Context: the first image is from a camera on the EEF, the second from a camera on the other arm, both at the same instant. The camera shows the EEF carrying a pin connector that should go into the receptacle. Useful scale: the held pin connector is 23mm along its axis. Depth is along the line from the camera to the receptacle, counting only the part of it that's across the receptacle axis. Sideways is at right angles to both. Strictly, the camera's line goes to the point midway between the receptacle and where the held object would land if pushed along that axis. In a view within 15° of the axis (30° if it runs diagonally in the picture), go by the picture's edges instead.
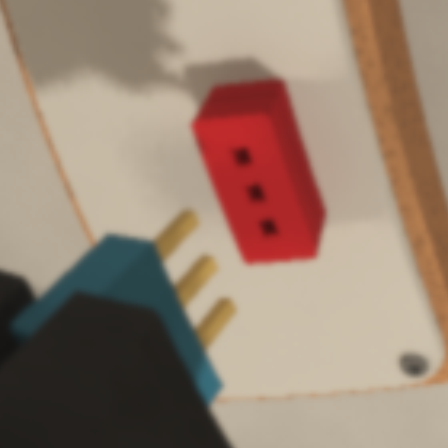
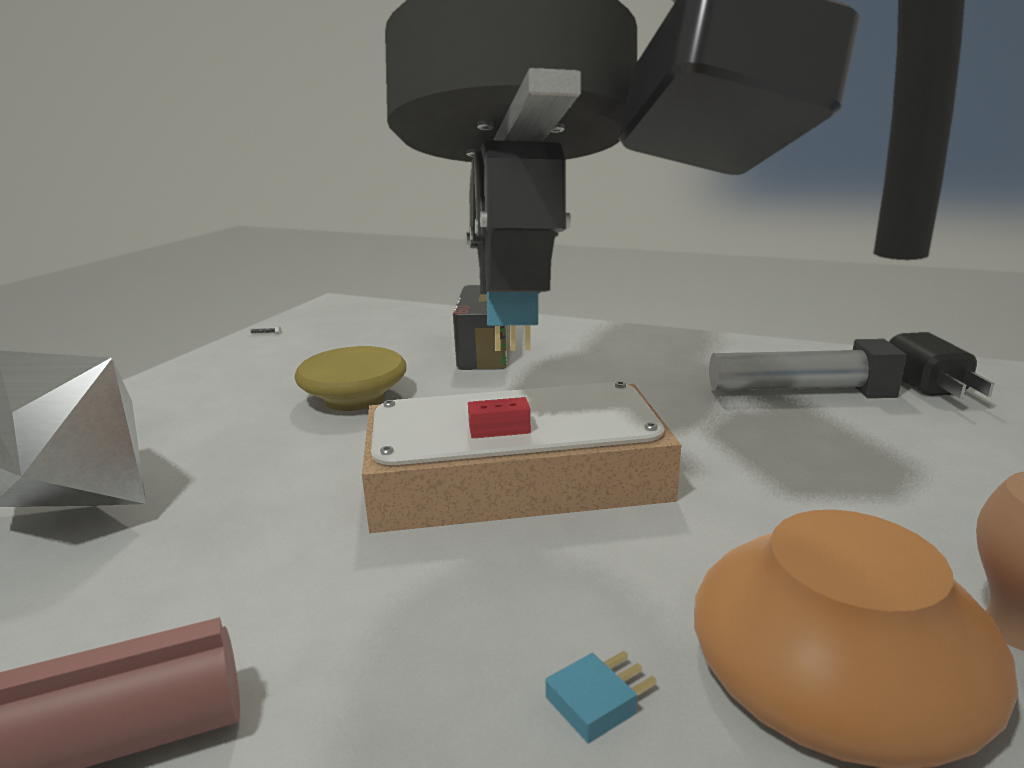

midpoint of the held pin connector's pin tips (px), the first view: x=210, y=261
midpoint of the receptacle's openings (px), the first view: x=254, y=193
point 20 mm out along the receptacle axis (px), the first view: x=216, y=302
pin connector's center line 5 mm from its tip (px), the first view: x=184, y=290
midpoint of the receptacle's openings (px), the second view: x=498, y=405
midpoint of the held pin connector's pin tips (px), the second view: x=512, y=350
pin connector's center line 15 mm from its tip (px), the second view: x=512, y=305
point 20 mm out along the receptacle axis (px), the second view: x=496, y=350
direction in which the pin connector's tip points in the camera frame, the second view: [0.01, 1.00, 0.09]
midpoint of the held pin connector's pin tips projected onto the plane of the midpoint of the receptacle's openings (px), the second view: x=514, y=406
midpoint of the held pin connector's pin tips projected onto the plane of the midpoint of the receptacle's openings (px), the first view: x=252, y=154
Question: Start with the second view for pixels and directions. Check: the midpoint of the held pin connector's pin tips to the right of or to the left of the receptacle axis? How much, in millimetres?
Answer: right, 5.5 mm
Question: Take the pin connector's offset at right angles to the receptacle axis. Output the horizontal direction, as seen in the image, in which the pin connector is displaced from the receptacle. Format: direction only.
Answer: right
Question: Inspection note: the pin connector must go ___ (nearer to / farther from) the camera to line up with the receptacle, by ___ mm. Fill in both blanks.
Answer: Farther from, 1.0 mm
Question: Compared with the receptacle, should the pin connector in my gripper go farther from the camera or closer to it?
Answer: It should go farther from the camera.
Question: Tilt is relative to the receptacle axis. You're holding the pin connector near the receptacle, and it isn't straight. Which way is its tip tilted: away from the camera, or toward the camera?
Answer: toward
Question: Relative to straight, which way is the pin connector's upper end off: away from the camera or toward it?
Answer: Its upper end is off away from the camera.
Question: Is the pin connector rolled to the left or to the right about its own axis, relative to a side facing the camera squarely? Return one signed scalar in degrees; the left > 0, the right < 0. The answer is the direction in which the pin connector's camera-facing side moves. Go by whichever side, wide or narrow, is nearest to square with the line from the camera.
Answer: -9
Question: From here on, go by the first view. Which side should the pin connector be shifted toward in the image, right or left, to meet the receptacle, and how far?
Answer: Right, 1.9 mm
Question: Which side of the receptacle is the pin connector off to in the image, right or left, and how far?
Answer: Left, 1.9 mm
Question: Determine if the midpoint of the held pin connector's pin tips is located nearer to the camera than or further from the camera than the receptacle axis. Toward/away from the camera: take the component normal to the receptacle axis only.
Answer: nearer
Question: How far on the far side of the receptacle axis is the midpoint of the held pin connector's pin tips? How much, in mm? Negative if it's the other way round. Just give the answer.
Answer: -5.2
